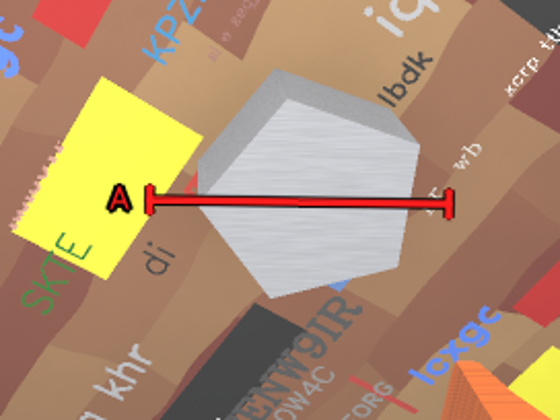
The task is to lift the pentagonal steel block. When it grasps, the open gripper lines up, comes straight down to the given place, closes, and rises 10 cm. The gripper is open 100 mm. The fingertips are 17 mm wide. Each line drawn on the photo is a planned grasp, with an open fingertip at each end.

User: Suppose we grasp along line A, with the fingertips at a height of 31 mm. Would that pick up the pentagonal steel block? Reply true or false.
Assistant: true
